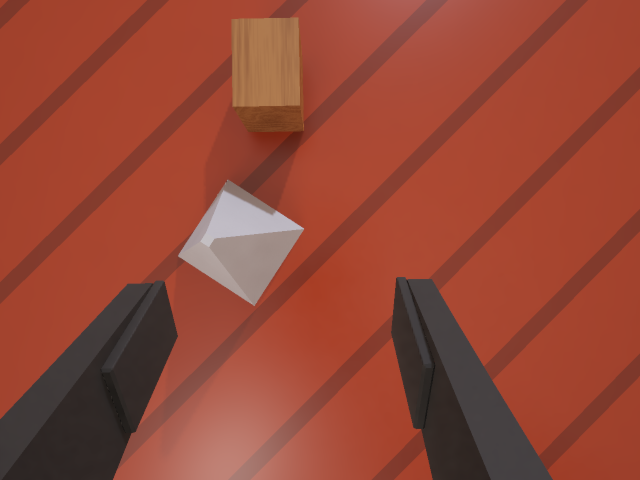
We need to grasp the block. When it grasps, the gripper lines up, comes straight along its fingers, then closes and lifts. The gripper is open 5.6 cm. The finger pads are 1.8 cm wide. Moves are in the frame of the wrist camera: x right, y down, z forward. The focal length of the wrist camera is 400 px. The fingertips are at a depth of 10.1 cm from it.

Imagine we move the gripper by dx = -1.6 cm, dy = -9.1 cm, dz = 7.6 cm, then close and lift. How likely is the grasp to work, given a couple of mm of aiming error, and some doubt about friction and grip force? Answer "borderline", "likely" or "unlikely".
borderline

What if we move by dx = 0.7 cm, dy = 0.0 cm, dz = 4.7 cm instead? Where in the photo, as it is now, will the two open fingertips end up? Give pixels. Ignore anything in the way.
[238, 287] and [389, 284]

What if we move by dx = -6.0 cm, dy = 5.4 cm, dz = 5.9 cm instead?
[77, 418] and [216, 416]
